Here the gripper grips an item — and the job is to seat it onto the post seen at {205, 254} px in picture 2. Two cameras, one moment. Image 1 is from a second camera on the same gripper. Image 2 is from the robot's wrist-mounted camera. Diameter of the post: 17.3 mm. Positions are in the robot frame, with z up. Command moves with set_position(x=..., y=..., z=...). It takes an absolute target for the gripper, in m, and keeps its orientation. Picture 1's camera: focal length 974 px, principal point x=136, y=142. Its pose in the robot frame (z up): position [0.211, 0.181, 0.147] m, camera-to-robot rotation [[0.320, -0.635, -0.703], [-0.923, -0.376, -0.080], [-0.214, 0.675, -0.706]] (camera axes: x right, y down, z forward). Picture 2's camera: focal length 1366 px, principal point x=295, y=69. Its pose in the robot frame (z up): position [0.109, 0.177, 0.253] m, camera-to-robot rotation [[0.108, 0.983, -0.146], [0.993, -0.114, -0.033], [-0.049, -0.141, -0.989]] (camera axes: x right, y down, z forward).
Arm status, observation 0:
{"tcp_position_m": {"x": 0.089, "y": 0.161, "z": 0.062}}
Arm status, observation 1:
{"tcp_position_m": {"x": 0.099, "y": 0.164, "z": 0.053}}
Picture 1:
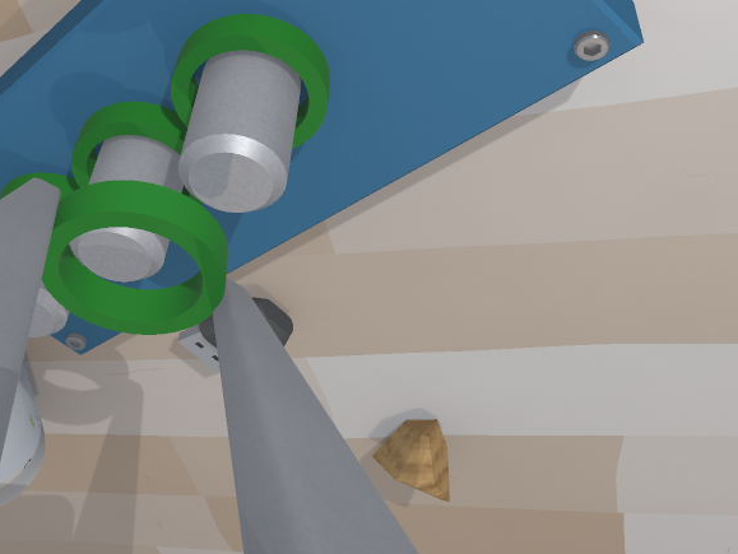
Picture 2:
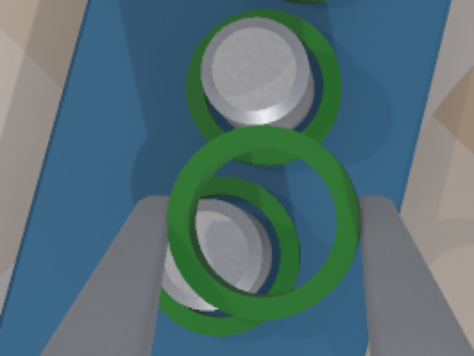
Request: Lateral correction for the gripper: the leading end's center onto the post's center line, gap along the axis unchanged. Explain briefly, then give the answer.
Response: Now at {"x": 0.099, "y": 0.164, "z": 0.053}
Move by {"x": 0.003, "y": -0.011, "z": 0.000}
x: 0.099 + 0.003 = 0.102
y: 0.164 - 0.011 = 0.153
z: 0.053 + 0.000 = 0.053
So: set_position(x=0.102, y=0.153, z=0.053)
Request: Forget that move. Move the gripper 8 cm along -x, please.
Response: set_position(x=0.019, y=0.164, z=0.053)
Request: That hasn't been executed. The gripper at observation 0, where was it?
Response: {"x": 0.089, "y": 0.161, "z": 0.062}
